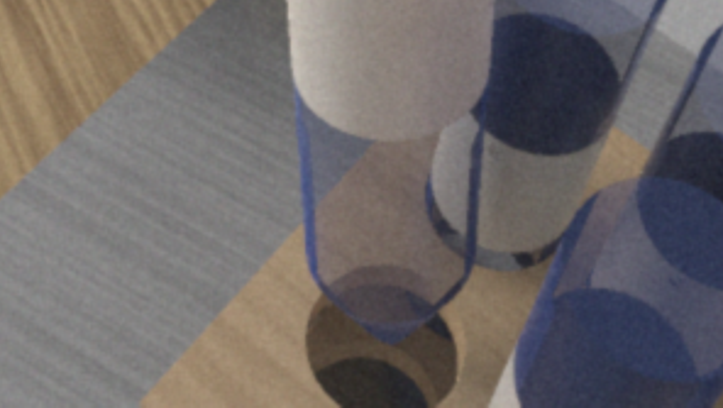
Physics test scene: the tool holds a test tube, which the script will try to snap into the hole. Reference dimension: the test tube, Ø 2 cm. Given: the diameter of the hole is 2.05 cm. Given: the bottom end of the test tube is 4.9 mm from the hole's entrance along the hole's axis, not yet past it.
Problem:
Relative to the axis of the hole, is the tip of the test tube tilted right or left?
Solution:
Right
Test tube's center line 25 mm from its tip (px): [390, 210]
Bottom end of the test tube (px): [390, 325]
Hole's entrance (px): [385, 340]
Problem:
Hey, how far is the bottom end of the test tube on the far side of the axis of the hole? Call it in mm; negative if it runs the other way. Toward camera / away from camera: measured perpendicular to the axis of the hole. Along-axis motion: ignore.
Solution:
0.0
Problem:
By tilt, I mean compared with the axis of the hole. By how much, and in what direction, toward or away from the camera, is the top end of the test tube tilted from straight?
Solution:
6° away from the camera
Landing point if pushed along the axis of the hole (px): [386, 340]
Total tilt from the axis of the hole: 10°
